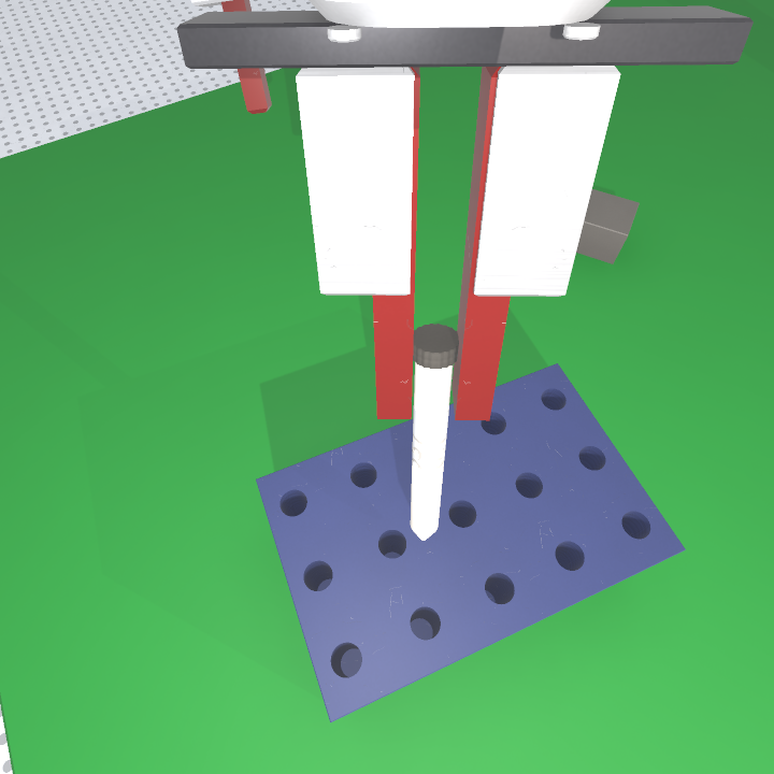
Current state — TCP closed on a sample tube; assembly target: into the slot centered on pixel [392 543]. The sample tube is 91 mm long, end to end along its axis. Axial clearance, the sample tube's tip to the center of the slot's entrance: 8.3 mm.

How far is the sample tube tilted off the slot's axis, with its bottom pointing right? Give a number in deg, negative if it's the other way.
0
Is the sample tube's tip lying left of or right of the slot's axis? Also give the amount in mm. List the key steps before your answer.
Bottom at (423, 537), slot at (392, 543)
Gap along the axis ≈ 8.3 mm
Pushed straight in, it lands at (422, 542)
Its miss has a component of 29.8 px right
Scale that way ≈ 2.62 px/mm
Offset = 29.8 / 2.62 = 11.4 mm
So: right, 11.4 mm
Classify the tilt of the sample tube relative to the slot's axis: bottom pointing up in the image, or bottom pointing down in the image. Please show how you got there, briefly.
Bottom at (423, 537)
50 mm back along its center line: (428, 446)
If it were straight, that would be at (432, 495)
The difference has a component of 52.0 px up in the image
At about 3.24 px/mm, that's 52.0 / 3.24 = 16.0 mm
Its tail end leans asin(16.0 / 50) = 19° that way, so its bottom points down in the image
So: down
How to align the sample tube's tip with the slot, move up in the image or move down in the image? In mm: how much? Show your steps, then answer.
Bottom at (423, 537), slot at (392, 543)
Gap along the axis ≈ 8.3 mm
Pushed straight in, it lands at (422, 542)
Its miss has a component of 1.1 px up in the image
Scale that way ≈ 2.67 px/mm
Offset = 1.1 / 2.67 = 0.4 mm
So: down, 0.4 mm
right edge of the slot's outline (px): (406, 543)
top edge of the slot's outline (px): (392, 529)
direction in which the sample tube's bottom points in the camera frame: [0.01, 0.75, 0.67]
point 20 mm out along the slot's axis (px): (392, 530)
